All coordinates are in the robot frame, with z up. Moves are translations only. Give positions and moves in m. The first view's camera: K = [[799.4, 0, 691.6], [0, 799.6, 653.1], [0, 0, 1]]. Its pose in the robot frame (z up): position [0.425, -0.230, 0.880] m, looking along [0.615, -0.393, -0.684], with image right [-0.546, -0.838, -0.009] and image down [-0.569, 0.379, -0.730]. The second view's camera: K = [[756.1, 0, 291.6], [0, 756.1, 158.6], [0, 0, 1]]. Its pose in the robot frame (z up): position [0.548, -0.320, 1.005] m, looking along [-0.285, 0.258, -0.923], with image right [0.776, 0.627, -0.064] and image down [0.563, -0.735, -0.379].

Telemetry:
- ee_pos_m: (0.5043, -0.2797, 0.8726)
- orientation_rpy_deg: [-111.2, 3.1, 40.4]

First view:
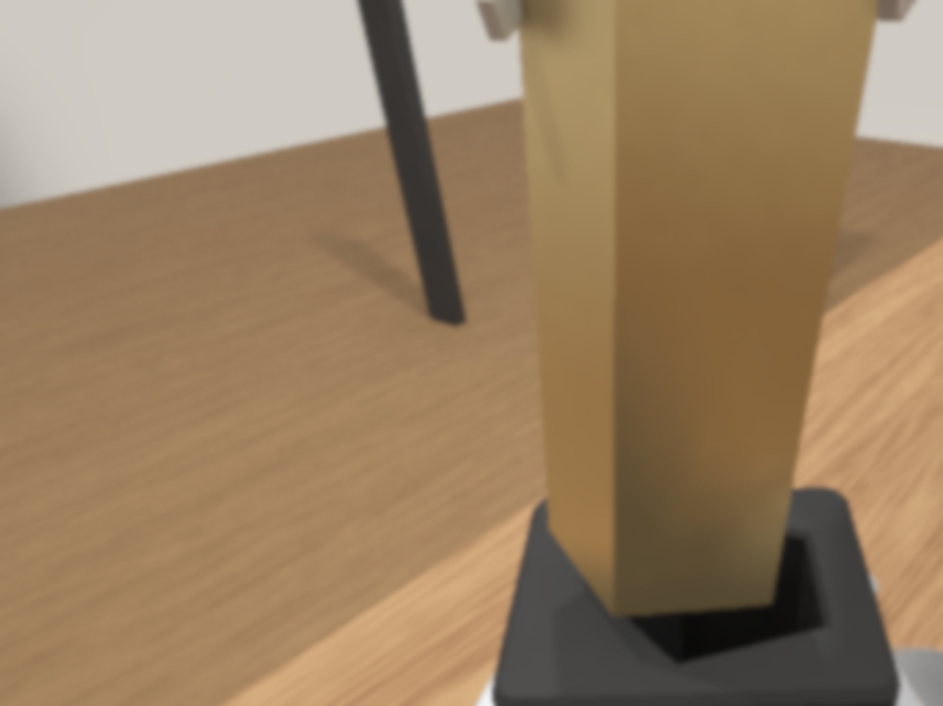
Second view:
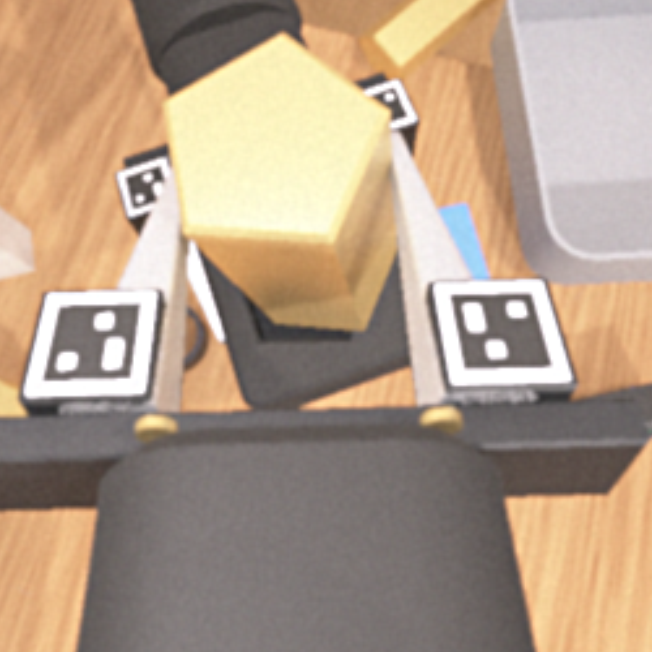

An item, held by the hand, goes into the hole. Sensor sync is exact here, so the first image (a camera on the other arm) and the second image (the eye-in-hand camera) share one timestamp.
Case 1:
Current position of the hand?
(0.5043, -0.2797, 0.8726)
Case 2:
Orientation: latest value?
[-111.2, 3.1, 40.4]
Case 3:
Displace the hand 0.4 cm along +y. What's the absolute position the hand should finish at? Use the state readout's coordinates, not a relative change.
(0.5043, -0.2757, 0.8726)
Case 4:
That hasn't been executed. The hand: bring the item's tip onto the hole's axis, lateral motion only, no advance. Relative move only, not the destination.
(-0.0039, -0.0054, 0.0001)
